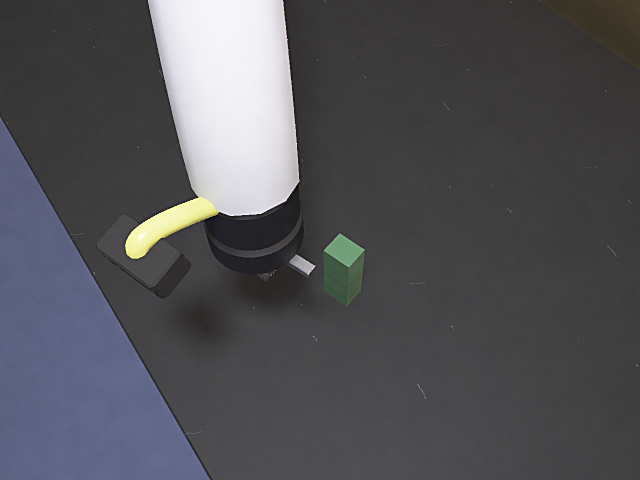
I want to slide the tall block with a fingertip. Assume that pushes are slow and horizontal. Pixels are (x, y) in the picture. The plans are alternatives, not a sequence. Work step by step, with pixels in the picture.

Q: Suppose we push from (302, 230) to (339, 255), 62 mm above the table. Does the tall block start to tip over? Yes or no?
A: Center of mass: (343, 271)
The push is 62 mm up, and the edge of the base is 14 mm past the center of mass.
Tipping takes table friction over about 0.2, and most tables have more.
Answer: Yes

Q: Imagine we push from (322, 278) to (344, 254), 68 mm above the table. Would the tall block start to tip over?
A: Center of mass: (343, 271)
The push is 68 mm up, and the edge of the base is 12 mm past the center of mass.
Tipping takes table friction over about 0.2, and most tables have more.
Answer: Yes
